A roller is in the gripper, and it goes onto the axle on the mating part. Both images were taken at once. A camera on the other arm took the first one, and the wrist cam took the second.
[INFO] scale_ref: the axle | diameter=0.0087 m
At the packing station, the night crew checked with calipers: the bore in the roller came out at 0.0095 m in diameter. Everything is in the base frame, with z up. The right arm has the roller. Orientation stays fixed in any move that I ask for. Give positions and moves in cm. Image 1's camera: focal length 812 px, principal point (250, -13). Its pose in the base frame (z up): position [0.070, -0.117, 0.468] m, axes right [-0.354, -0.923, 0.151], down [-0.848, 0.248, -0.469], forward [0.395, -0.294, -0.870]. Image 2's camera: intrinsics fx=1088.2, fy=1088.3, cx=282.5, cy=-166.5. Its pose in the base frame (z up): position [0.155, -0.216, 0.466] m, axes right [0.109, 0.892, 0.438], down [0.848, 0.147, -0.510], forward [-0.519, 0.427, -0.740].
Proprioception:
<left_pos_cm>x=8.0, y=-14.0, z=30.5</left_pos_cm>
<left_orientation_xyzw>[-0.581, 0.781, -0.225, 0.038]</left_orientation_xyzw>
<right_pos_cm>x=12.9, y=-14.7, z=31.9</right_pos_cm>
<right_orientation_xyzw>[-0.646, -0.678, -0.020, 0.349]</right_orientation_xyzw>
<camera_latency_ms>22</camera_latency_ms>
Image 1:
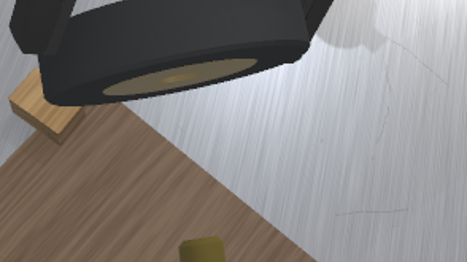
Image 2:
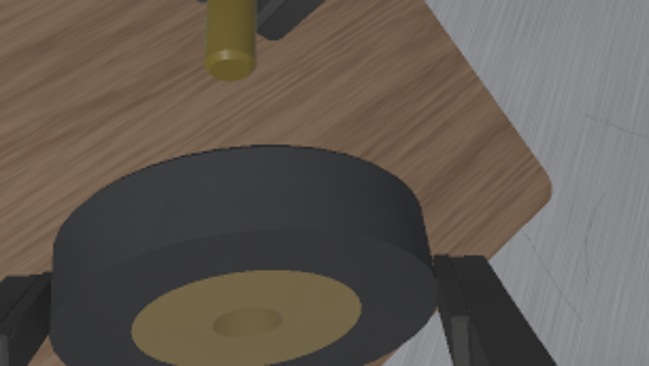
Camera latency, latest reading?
22 ms
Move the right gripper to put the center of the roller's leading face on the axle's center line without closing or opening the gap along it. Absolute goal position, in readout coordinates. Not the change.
x=13.0, y=-14.8, z=31.5
